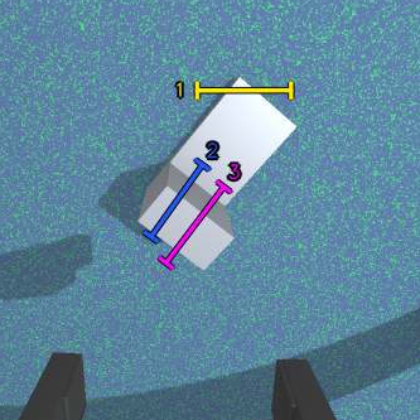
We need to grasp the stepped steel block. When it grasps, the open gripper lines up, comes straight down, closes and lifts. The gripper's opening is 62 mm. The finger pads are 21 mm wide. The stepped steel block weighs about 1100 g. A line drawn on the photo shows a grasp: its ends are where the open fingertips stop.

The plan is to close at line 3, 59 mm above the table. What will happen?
It's held firmly, and lifts cleanly.
